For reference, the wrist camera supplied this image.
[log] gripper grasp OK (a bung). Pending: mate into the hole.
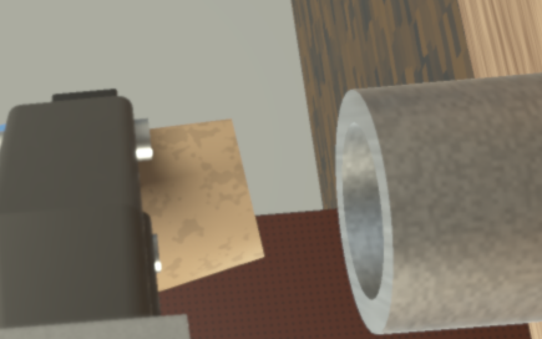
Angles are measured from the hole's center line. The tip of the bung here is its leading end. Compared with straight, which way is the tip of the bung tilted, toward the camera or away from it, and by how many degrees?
Toward the camera, 6°

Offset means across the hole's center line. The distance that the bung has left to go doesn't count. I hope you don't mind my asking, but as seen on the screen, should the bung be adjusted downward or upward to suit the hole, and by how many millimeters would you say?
Downward, 5.0 mm

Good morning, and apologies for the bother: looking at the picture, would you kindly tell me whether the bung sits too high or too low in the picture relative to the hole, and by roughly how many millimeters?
Too high, by 5.0 mm

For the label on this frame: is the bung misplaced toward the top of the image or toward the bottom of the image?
Top

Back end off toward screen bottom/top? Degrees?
Toward screen bottom, 8°
